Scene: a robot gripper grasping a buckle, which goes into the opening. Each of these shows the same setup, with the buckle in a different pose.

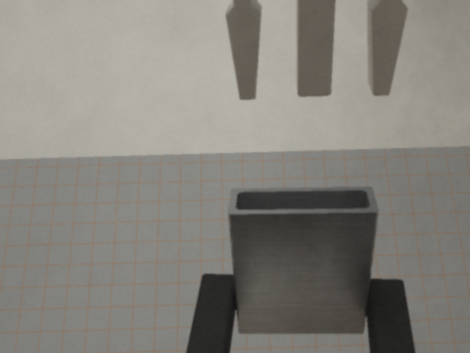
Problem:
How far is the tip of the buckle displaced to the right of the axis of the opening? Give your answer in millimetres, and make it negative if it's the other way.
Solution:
2

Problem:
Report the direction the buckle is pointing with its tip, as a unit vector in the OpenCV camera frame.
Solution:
[0.04, 0.79, 0.61]

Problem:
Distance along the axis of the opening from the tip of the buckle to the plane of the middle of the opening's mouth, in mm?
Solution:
26 mm

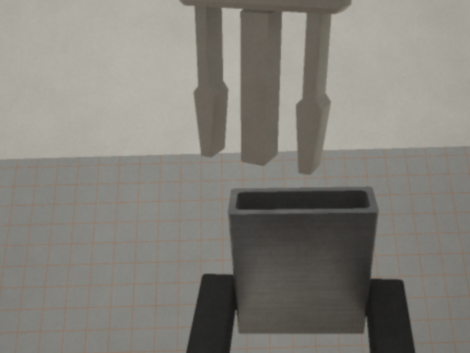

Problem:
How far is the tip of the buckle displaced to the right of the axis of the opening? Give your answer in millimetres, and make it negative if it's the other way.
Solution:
-9

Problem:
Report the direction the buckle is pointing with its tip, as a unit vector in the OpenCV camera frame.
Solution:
[-0.01, 0.87, 0.49]

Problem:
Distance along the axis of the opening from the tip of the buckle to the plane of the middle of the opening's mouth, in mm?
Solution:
8 mm

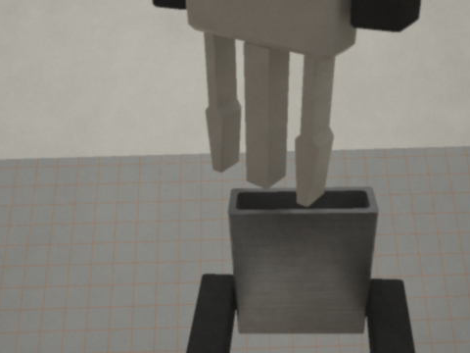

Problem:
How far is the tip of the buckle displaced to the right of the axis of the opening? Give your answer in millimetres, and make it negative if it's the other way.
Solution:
-7

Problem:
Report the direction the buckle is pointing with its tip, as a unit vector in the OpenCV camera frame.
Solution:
[0.01, 0.80, 0.61]

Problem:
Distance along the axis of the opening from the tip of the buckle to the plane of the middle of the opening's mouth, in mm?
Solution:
4 mm

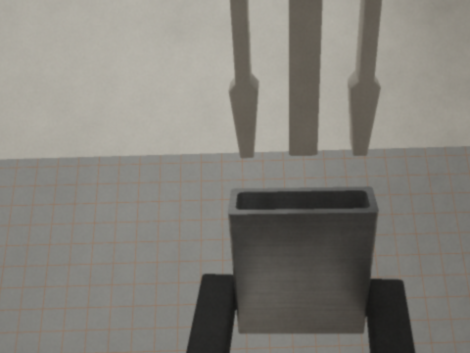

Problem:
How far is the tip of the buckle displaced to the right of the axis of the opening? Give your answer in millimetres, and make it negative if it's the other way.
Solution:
0

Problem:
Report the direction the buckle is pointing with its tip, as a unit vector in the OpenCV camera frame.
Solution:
[0.04, 0.81, 0.59]

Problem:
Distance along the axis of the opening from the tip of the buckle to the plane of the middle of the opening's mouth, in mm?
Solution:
12 mm
